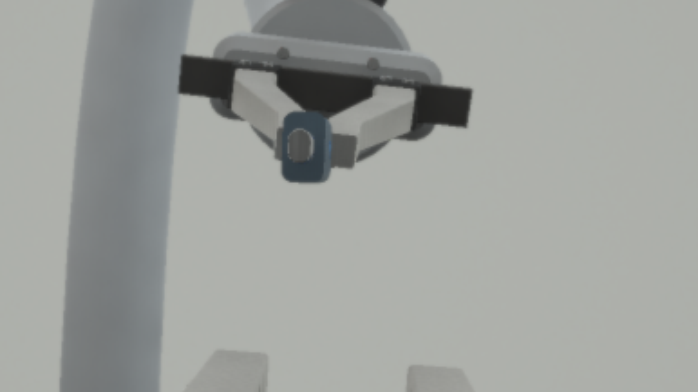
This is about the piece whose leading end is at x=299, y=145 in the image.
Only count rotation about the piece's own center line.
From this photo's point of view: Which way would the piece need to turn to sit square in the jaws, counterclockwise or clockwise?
Clockwise
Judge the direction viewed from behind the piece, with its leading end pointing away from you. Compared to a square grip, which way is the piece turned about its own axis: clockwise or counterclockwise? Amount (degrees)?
5° clockwise
